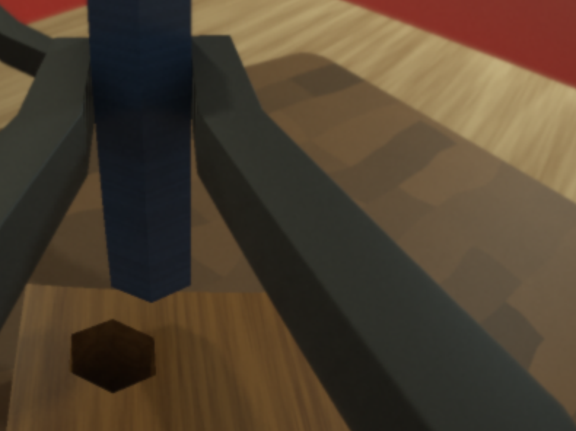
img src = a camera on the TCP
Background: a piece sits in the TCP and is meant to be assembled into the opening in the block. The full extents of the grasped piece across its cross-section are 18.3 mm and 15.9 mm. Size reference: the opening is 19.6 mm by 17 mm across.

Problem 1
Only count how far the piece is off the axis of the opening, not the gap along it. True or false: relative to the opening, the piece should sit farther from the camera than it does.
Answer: False
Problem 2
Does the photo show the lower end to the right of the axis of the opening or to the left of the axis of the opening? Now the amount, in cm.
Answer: Right, 0.64 cm
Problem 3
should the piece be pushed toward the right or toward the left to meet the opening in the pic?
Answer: toward the left
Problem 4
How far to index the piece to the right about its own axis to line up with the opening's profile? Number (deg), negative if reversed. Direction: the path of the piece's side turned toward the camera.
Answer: 1
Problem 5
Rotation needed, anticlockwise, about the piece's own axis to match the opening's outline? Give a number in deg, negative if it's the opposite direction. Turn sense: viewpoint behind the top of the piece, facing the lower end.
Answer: 1
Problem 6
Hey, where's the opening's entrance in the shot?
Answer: [112, 354]
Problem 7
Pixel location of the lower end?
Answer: [150, 270]
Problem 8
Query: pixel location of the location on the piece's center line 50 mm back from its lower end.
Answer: [141, 50]
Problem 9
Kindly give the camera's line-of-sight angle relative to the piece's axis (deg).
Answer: 45 degrees
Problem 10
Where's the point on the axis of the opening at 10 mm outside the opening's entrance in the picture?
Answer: [113, 323]
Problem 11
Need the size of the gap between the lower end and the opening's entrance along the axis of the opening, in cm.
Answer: 1.24 cm
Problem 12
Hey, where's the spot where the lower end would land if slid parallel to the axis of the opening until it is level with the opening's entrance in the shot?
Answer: [147, 309]
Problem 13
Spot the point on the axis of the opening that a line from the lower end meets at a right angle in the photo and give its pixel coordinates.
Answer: [114, 315]
